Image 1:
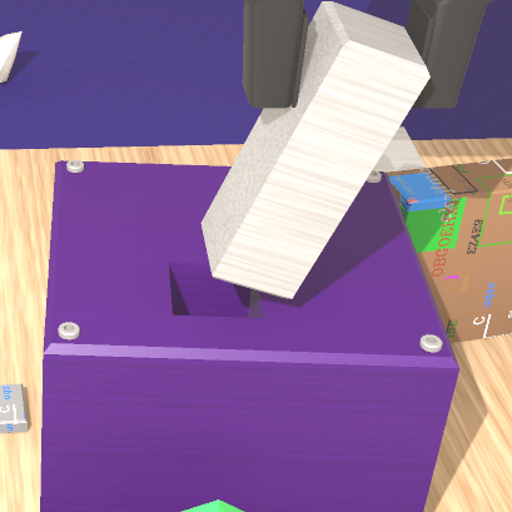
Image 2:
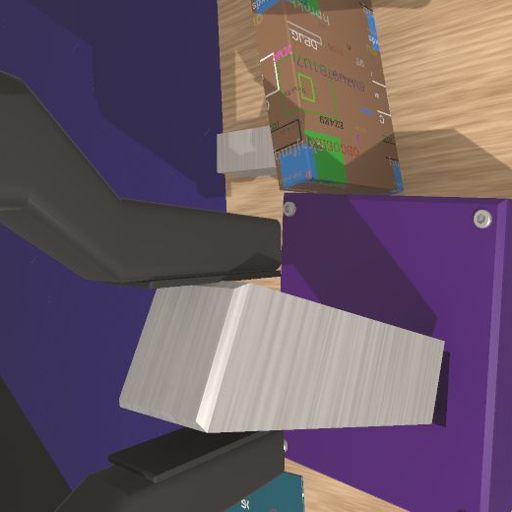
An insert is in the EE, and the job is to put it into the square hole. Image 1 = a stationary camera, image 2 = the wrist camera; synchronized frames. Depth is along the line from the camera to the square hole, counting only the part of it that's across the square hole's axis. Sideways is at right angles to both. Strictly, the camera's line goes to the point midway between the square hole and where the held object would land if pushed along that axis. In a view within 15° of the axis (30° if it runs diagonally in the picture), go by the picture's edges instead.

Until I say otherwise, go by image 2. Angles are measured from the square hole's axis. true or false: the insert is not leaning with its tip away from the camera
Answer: false
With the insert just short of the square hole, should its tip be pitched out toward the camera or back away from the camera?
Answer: Out toward the camera
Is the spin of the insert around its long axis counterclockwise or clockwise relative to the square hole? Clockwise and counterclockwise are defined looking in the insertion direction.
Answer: Counterclockwise
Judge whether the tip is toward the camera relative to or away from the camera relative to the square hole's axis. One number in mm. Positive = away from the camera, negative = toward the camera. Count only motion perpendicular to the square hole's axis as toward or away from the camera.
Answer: -6.2
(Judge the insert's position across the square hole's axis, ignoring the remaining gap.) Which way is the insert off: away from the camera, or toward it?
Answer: toward
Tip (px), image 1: [243, 264]
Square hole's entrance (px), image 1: [214, 289]
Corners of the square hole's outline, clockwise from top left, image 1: [168, 262], [254, 265], [263, 318], [172, 315]
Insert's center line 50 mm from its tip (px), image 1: [348, 83]
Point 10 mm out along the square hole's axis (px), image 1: [218, 254]
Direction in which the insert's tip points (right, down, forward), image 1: [-0.36, 0.77, 0.52]
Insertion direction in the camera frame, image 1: [-0.03, 0.84, 0.54]
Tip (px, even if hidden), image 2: [407, 376]
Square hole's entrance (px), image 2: [416, 381]
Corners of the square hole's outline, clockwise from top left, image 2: [388, 339], [449, 352], [445, 427], [385, 408]
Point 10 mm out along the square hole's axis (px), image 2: [394, 392]
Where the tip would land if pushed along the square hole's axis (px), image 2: [429, 366]
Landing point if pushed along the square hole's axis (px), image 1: [238, 300]
